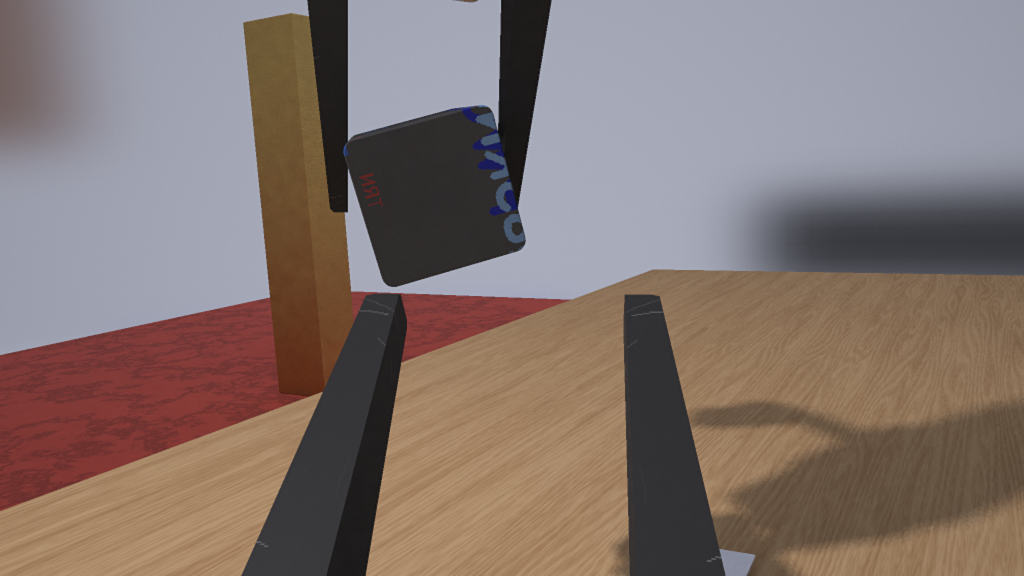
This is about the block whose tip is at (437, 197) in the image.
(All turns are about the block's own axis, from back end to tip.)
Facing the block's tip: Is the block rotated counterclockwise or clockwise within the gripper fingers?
Counterclockwise
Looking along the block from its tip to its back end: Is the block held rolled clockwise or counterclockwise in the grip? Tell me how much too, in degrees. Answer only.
Counterclockwise, 17 degrees
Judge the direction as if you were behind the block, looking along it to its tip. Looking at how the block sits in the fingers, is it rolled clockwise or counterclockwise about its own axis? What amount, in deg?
Clockwise, 17 degrees
